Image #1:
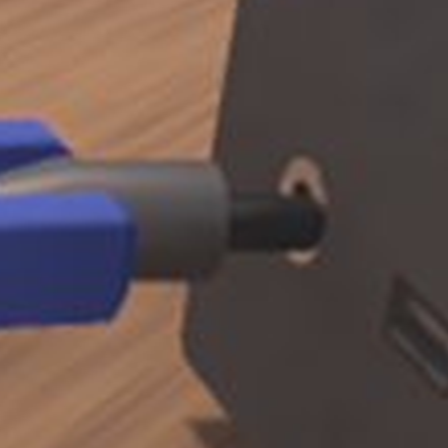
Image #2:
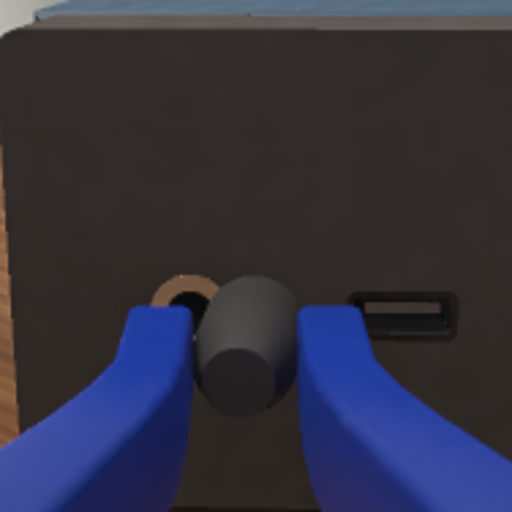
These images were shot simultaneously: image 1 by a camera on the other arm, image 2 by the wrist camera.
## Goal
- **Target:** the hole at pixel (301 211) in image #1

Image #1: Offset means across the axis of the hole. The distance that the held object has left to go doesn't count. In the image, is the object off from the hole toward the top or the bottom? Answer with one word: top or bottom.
bottom
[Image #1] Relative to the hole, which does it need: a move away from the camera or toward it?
away
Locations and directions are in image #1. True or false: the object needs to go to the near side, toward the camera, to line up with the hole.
False
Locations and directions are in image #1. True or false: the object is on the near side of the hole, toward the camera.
True
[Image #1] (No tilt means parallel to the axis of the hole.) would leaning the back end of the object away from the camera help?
no
